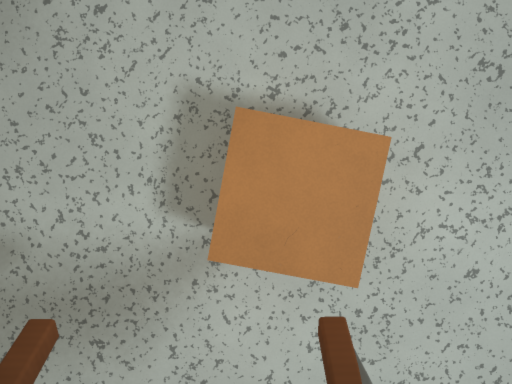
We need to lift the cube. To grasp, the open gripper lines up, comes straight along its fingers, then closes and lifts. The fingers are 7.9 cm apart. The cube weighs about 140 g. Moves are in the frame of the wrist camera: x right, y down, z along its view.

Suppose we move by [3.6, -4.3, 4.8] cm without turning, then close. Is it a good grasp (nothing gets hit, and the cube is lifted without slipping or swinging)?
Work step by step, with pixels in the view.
Open fingertips: [197, 186] and [389, 185]
Their height above the table: 2.1 cm
Way in: clear.
The fingers overlap it by 3.5 cm from their tips.
Width at the pads: 5.6 cm
Once gripped, the pads press on it about 10° from head-on.
Weight: about 140 g
Center of mass: [291, 191]
The pads can hold that.
Answer: Yes

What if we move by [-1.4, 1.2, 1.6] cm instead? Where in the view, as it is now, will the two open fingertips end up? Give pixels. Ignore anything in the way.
[39, 349] and [271, 347]

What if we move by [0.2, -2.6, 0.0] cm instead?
[65, 242] and [325, 240]

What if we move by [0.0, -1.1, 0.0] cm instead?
[57, 292] and [318, 290]

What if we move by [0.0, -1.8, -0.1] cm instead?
[56, 269] and [318, 267]
